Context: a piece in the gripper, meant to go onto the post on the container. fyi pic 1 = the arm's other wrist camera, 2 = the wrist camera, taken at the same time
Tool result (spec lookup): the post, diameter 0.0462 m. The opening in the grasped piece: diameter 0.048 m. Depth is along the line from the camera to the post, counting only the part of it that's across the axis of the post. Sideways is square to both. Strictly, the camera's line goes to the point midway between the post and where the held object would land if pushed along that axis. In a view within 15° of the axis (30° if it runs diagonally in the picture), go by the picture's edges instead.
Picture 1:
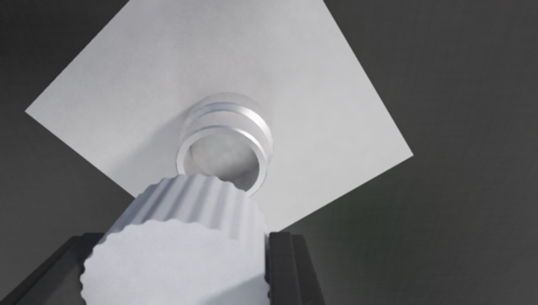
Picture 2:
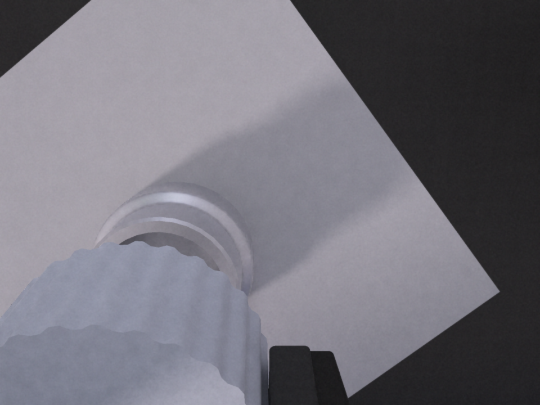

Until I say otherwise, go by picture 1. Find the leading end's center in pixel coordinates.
(197, 237)

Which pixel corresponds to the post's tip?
(221, 168)

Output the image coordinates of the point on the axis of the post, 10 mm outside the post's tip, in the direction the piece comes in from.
(219, 179)

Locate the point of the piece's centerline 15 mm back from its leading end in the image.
(187, 266)

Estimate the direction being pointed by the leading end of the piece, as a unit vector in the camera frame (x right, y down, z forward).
[-0.02, -0.35, 0.94]

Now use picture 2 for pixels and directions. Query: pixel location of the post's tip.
(159, 295)

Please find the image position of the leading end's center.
(139, 357)

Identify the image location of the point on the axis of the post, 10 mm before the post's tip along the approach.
(153, 309)

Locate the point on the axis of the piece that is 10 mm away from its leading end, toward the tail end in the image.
(128, 391)

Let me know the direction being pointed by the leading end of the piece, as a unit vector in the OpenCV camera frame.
[-0.02, -0.35, 0.94]

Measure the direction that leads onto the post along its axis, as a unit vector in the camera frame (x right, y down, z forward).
[-0.03, -0.20, 0.98]

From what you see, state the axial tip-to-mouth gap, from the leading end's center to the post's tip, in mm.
42.6

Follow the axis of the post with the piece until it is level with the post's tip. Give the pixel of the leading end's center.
(172, 284)

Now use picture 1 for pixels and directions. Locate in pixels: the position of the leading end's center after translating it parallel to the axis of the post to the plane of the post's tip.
(214, 174)

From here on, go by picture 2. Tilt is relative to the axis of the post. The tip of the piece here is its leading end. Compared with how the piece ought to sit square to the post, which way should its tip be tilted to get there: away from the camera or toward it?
Away from the camera

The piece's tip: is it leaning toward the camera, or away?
toward

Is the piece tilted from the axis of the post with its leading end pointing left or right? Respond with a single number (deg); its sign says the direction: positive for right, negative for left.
-4

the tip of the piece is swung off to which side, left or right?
left

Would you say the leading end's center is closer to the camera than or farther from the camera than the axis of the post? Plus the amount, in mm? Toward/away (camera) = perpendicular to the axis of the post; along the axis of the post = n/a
4.7 mm closer

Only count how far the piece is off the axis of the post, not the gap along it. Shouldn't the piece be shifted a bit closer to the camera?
No
